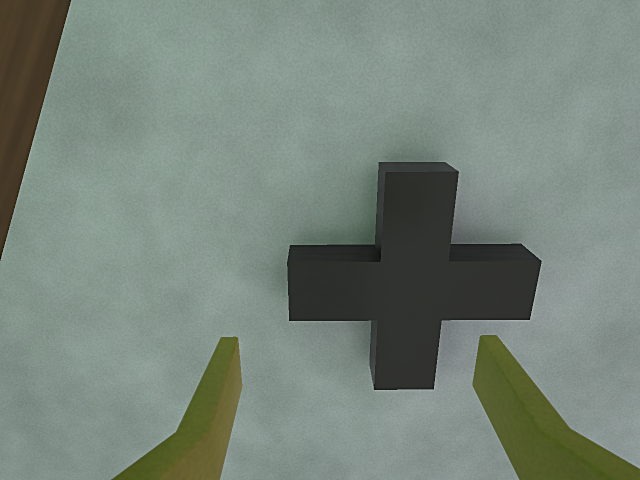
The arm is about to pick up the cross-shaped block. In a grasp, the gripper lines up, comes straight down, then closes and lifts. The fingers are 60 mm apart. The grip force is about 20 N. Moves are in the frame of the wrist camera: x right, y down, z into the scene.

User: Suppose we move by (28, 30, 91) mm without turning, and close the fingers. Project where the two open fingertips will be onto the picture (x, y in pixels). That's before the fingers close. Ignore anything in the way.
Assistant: (337, 370) and (465, 369)

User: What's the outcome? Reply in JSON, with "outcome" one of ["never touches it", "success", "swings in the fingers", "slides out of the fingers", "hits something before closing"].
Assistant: {"outcome": "success"}

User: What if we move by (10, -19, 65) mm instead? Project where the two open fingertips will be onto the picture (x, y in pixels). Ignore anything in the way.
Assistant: (294, 269) and (442, 269)

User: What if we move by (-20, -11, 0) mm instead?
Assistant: (162, 321) and (397, 319)

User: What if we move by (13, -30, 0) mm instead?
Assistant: (291, 244) and (527, 243)

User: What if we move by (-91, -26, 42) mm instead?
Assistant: (5, 254) and (175, 253)
